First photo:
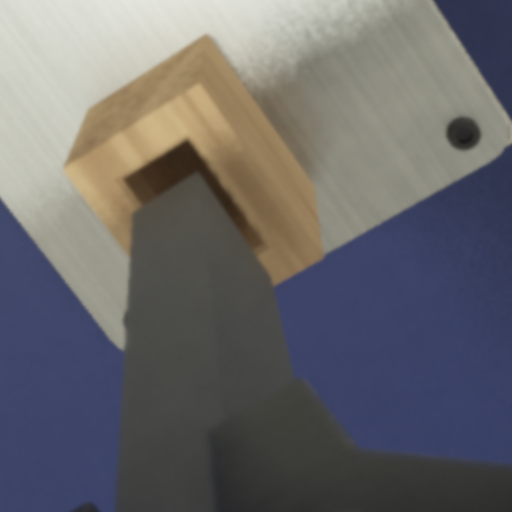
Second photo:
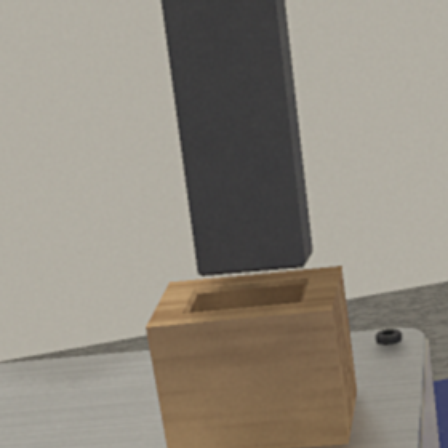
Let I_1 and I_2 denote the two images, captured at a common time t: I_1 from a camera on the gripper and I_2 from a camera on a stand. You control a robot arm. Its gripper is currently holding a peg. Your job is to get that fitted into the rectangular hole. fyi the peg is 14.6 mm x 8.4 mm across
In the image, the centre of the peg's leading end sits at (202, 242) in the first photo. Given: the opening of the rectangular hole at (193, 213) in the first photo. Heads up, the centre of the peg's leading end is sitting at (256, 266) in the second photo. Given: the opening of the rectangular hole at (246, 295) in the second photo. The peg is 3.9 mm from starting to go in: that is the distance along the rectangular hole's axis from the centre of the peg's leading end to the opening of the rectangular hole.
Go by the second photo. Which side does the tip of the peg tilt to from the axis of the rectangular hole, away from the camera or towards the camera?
Towards
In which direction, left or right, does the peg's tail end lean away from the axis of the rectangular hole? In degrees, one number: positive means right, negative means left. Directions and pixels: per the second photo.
1.3
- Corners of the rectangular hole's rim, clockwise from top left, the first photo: (121, 180), (187, 140), (264, 246), (198, 284)
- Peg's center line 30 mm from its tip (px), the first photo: (217, 402)
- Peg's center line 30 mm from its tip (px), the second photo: (228, 39)
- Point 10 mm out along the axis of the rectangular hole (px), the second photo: (236, 224)
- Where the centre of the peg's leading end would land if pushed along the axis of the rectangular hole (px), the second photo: (260, 293)
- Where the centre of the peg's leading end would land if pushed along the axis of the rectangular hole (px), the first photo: (203, 226)
